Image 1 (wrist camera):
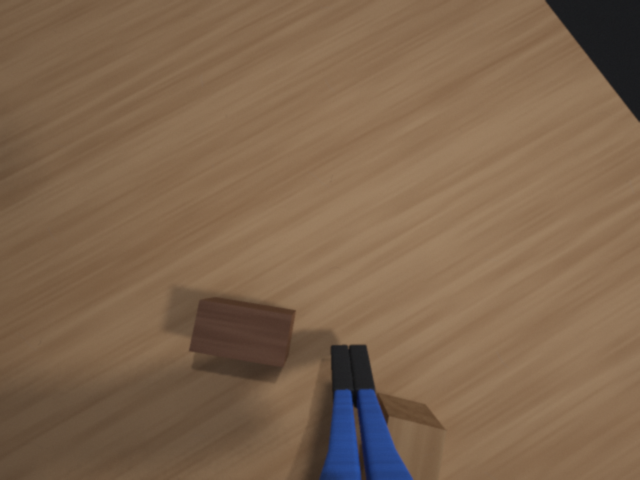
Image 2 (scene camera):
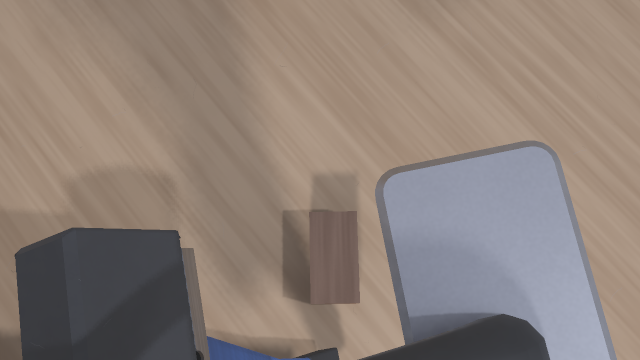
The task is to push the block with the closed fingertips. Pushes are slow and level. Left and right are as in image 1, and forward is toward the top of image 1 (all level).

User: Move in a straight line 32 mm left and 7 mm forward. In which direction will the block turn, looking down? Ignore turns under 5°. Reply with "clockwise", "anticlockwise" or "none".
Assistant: none

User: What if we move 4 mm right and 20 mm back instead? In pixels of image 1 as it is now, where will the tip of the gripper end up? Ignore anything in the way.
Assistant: (357, 401)

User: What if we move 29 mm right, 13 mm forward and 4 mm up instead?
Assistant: (417, 323)
